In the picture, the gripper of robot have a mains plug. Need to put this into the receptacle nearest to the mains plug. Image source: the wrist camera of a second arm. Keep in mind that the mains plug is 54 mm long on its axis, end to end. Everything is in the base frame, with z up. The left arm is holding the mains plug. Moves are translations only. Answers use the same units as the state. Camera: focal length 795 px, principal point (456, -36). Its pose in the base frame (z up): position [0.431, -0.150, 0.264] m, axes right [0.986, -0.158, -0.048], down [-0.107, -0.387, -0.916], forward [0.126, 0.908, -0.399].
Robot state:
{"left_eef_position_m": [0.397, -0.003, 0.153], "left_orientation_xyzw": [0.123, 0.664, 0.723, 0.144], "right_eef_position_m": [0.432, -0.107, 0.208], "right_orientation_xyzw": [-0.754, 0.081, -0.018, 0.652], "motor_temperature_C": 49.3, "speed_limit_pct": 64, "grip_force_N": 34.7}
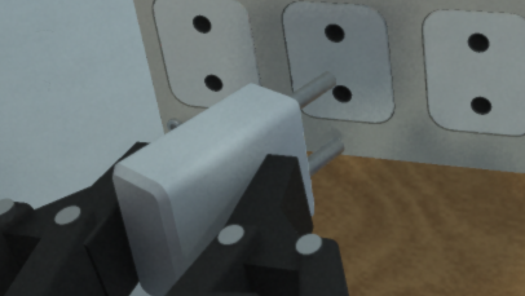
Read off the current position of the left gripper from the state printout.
[0.397, -0.003, 0.153]
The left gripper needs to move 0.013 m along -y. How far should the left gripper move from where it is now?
[0.000, -0.013, 0.000]
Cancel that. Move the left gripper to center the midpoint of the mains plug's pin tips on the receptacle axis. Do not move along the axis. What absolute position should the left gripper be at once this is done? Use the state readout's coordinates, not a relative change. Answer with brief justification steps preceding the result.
Now at [0.397, -0.003, 0.153]
Move by [-0.006, 0.002, 0.001]
x: 0.397 - 0.006 = 0.391
y: -0.003 + 0.002 = -0.001
z: 0.153 + 0.001 = 0.154
Final answer: [0.391, -0.001, 0.154]
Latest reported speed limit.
64%
